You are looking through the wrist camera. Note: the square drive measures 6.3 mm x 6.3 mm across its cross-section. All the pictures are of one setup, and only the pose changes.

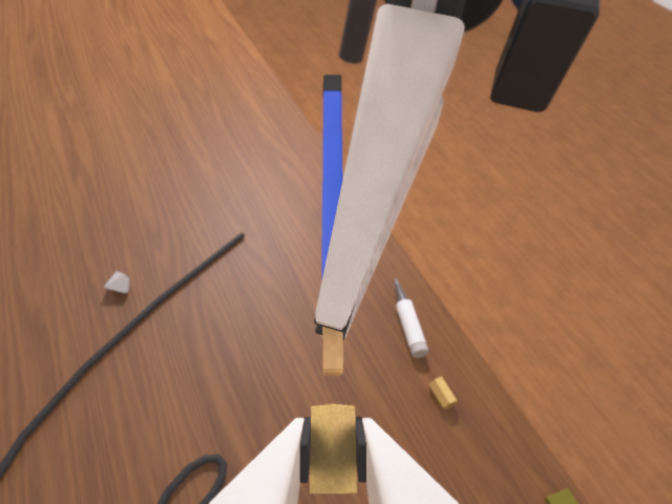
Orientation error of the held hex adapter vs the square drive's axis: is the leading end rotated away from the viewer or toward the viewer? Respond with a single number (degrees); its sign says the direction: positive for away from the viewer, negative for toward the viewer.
0
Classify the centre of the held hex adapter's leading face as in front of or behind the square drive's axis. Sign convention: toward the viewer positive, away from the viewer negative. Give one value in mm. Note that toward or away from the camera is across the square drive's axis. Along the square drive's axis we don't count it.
0

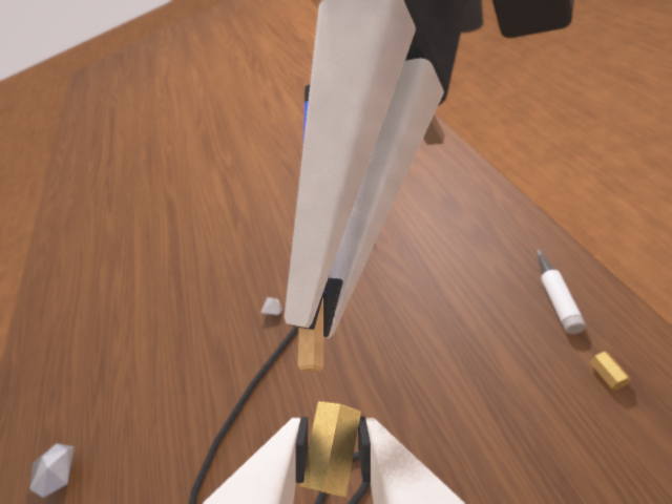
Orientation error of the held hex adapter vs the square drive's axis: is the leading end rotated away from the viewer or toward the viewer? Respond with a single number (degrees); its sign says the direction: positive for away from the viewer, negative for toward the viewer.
1
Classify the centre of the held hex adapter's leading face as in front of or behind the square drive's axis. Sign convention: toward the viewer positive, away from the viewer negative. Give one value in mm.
7

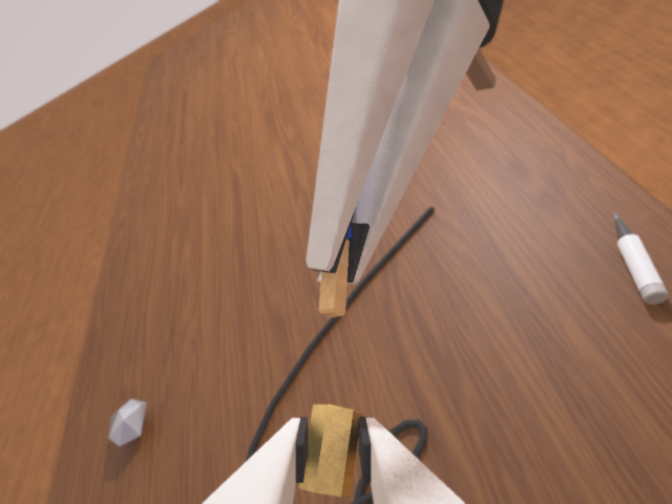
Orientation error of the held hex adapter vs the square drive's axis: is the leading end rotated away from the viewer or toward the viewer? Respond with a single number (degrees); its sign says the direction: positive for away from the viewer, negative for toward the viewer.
0
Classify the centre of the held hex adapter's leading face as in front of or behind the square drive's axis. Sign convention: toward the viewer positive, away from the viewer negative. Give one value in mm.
-4

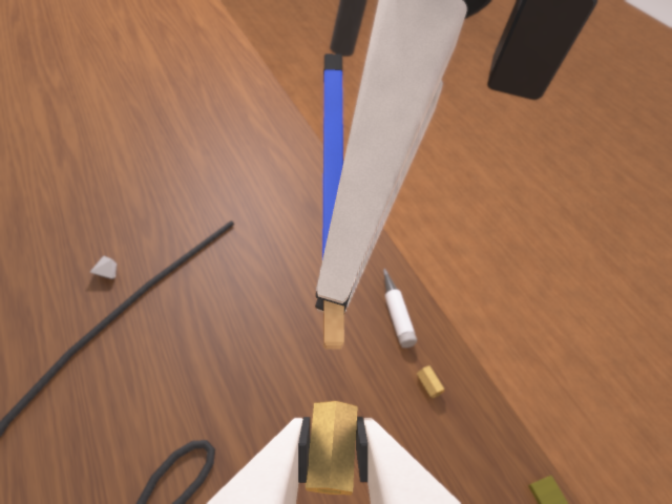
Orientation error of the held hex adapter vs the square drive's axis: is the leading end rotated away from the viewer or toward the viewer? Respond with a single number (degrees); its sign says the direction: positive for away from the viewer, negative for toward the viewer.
7
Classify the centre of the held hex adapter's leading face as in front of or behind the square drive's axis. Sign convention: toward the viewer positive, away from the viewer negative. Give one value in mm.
-4
